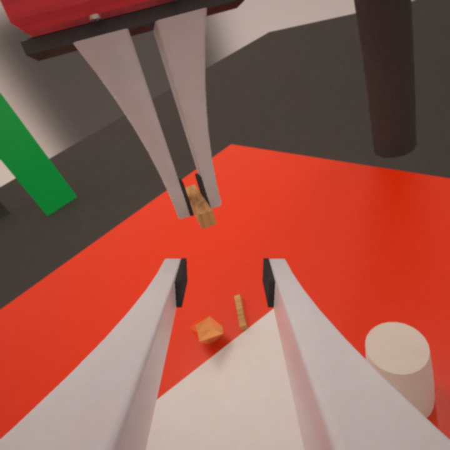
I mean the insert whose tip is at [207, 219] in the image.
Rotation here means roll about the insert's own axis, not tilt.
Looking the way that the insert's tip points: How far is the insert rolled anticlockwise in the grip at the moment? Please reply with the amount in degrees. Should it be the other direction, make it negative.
0
